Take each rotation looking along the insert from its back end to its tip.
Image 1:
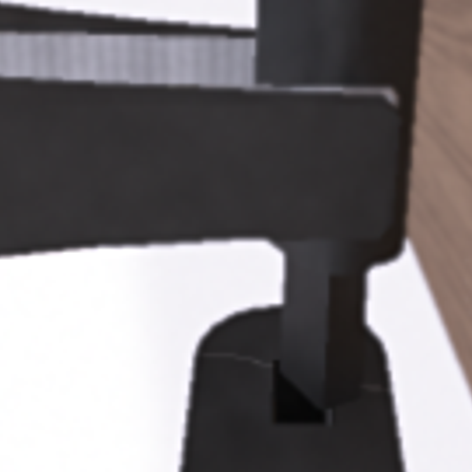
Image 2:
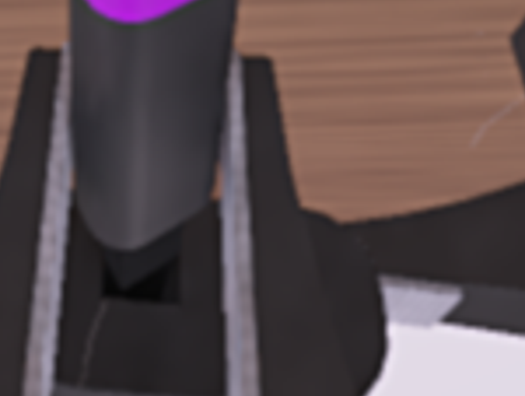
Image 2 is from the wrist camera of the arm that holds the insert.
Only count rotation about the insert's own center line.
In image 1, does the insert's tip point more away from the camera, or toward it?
Away
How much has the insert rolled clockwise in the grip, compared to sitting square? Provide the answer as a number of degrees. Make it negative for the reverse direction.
-32
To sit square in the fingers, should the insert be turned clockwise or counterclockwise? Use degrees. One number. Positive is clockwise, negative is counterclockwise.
+32
